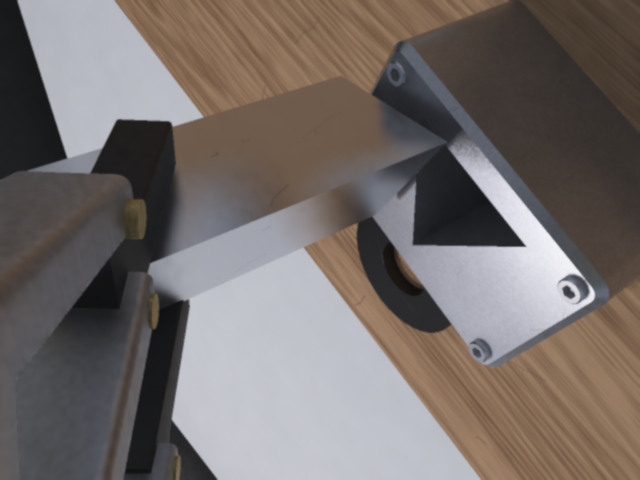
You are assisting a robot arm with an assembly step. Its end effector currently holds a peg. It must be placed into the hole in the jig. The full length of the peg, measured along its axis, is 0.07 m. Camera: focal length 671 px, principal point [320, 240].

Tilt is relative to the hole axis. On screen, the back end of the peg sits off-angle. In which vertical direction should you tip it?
Down

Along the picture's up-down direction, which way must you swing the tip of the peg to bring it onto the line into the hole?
Upward

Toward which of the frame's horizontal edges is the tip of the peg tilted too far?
Toward the bottom edge

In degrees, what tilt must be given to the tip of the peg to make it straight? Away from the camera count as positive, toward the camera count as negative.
-1.6°

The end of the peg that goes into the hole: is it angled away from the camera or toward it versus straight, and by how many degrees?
Away from the camera, 1.6°

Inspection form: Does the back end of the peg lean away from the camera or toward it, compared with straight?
The back end leans 1.6° toward the camera.

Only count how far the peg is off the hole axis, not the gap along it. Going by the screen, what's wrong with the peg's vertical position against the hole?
It's high

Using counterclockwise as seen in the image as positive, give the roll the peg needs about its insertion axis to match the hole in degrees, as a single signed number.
-24.9

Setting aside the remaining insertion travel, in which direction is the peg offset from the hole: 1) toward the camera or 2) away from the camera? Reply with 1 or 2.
2
